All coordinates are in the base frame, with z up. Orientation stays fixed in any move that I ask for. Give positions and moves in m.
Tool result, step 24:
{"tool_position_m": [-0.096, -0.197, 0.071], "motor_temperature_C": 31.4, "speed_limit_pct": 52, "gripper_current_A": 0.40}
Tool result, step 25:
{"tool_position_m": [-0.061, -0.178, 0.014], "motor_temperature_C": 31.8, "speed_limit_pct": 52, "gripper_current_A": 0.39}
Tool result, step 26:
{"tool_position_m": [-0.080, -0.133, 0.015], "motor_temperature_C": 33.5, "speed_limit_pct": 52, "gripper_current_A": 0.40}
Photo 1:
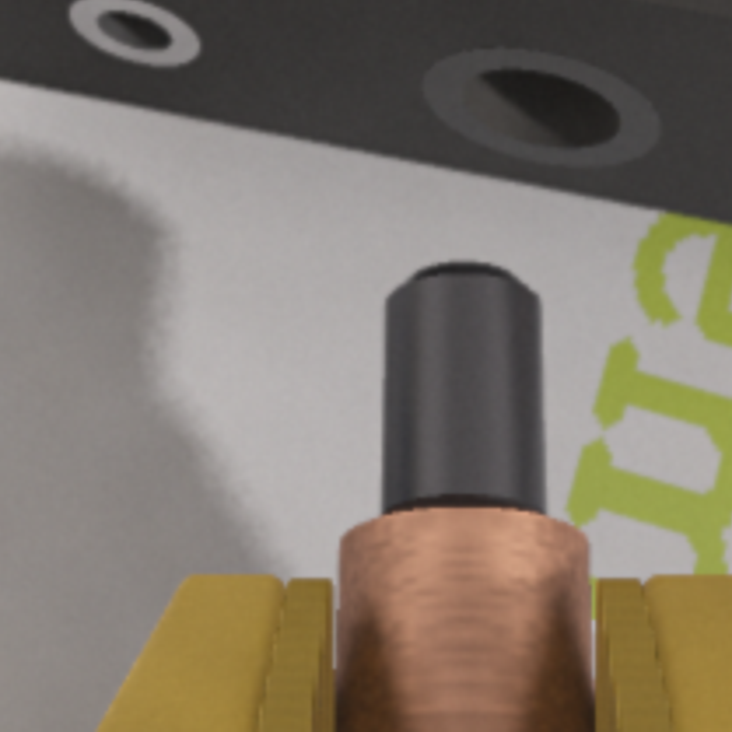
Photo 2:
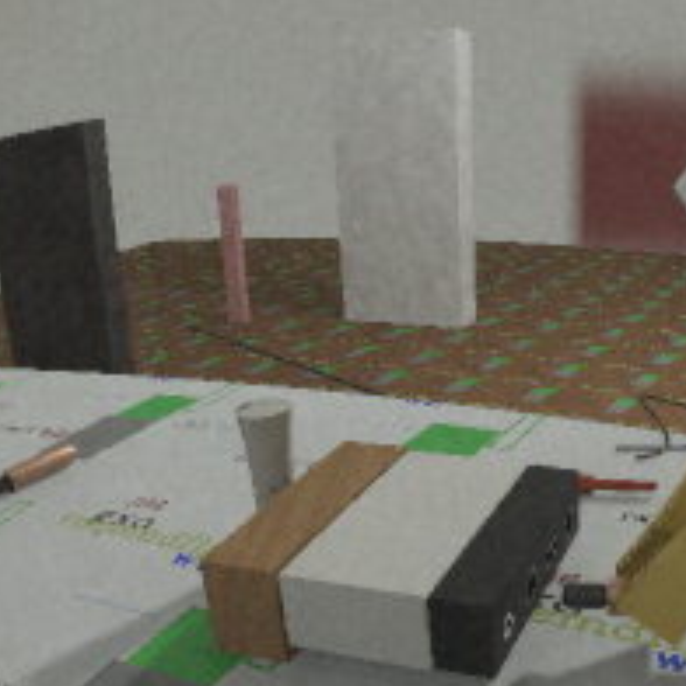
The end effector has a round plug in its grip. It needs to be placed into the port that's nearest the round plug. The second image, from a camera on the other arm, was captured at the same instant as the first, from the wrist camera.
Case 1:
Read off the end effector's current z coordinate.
0.015
